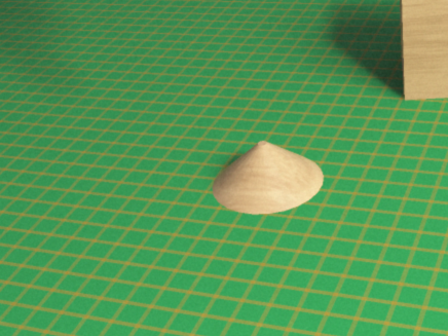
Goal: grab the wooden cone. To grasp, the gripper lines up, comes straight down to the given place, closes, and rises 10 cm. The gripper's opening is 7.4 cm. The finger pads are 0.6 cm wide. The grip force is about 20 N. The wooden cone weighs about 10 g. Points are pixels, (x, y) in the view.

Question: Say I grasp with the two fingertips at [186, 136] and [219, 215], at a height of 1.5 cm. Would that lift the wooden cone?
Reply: No
